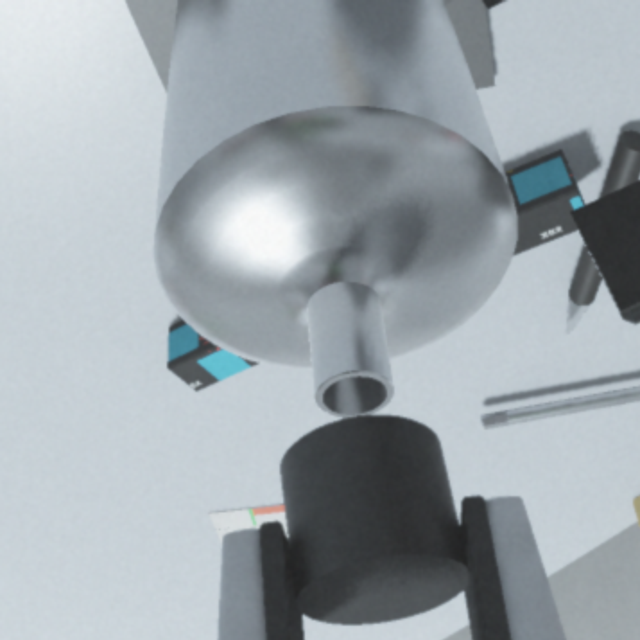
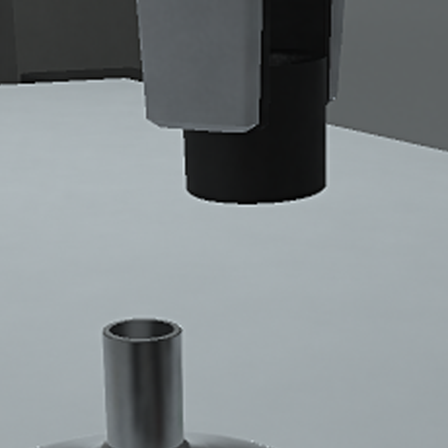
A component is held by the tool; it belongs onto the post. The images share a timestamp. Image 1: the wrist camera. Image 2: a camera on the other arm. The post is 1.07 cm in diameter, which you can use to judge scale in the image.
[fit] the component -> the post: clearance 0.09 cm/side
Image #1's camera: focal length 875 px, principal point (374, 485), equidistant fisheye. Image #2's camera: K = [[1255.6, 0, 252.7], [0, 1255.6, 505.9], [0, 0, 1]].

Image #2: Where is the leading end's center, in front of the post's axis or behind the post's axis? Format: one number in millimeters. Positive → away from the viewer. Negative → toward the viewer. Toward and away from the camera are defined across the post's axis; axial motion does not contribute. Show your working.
Image #2: leading end at (256, 188), post at (142, 329)
Image #1: leading end at (360, 458), post at (354, 396)
Let g be the gap along the axis, d the offset away from image #2's camera, and s the offset to the right in image #2
s ≈ 14.9 mm
In image #2 it looks 16.9 mm out along the axis: 0.96 g + 0.29 d - 0.01 s = 16.9
In image #1 it looks -0.2 mm across the axis (right is positive): -0.9 d - 0.44 s = -0.2
Solving: g = 19.9 mm, d = -7.1 mm
So: -7.1

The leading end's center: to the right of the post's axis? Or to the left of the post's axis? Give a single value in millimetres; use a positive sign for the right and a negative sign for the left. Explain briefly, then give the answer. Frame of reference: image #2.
Leading end at (256, 188), post at (142, 329)
Gap along the axis ≈ 19.9 mm
Pushed straight on, it lands at (255, 344)
Its miss has a component of 113.0 px to the right
Scale that way ≈ 7.59 px/mm
Offset = 113.0 / 7.59 = 14.9 mm
So: 14.9

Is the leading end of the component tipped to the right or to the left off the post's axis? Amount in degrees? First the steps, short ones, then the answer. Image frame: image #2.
Leading end at (256, 188)
10 mm back along its center line: (254, 104)
If it were straight, that would be at (257, 103)
The difference has a component of 3.1 px to the left
At about 8.36 px/mm, that's 3.1 / 8.36 = 0.4 mm
Its rear end leans asin(0.4 / 10) = 2° that way, so its leading end points to the right
So: 2° right
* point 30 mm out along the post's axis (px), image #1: (381, 605)
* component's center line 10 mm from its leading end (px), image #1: (375, 544)
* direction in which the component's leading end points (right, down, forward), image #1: [-0.16, -0.87, 0.48]
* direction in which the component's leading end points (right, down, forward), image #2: [0.03, 0.89, 0.45]
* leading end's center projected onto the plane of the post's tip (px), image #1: (343, 315)
